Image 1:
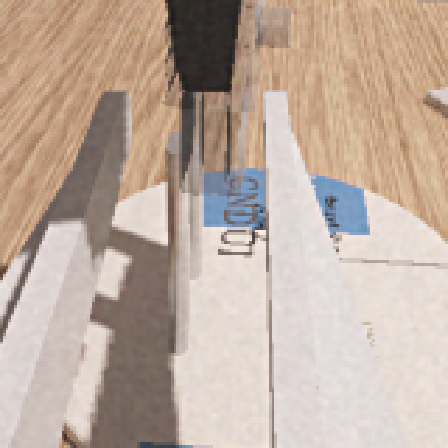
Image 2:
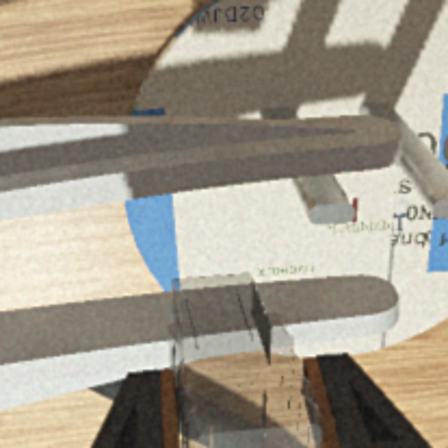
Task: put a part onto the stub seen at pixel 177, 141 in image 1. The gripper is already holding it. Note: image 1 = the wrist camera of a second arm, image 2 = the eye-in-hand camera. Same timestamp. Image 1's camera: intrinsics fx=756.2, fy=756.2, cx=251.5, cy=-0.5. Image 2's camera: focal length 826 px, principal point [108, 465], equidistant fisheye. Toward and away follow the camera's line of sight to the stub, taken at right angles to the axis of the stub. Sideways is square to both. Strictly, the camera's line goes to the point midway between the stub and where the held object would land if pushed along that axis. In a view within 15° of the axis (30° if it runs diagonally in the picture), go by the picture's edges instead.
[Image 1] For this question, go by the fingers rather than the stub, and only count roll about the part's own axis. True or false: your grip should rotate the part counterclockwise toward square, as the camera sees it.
True

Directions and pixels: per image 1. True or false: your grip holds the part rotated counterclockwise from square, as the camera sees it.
False

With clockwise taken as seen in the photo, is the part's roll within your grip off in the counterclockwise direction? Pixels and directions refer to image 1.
No

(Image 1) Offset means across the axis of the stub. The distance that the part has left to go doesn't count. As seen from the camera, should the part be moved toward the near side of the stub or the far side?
far

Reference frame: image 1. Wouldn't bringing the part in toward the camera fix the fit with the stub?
No

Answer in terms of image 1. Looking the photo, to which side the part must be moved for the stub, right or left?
Left

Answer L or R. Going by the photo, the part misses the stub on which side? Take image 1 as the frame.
R
